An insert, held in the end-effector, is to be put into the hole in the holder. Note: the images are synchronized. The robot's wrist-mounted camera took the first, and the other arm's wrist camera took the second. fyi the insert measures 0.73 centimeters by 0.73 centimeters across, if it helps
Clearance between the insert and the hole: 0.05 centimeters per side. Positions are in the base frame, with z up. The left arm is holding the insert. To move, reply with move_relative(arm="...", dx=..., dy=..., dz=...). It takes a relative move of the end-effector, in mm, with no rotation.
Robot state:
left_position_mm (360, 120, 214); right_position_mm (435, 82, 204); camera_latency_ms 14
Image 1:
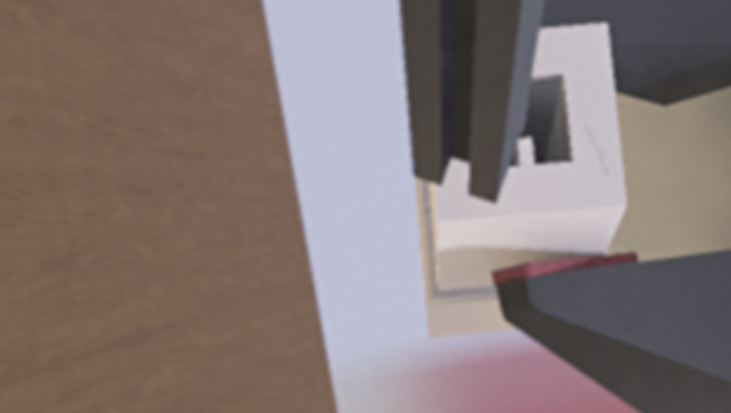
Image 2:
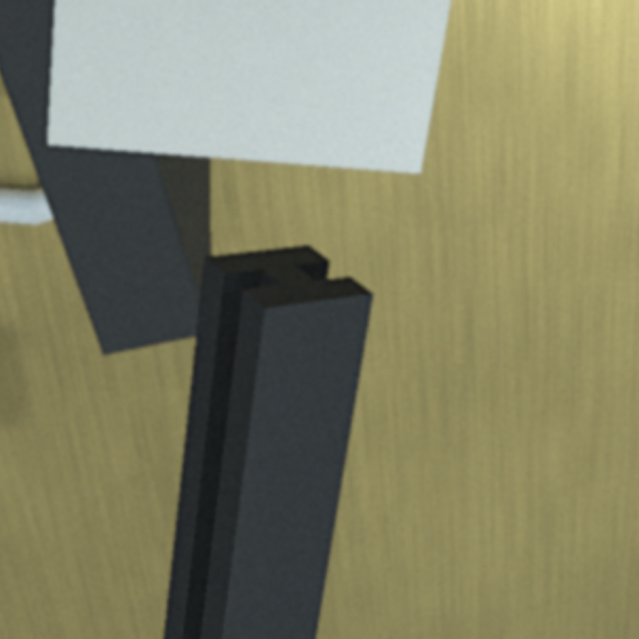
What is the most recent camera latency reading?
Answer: 14 ms
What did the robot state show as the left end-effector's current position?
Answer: (360, 120, 214)
